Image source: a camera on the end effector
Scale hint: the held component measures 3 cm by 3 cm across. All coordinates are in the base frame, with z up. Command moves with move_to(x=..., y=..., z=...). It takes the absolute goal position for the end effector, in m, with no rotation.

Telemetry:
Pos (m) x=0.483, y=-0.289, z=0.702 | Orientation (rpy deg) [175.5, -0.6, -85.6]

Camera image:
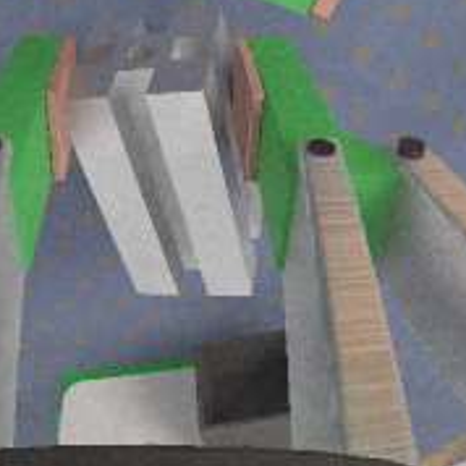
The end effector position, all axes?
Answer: x=0.483, y=-0.289, z=0.702
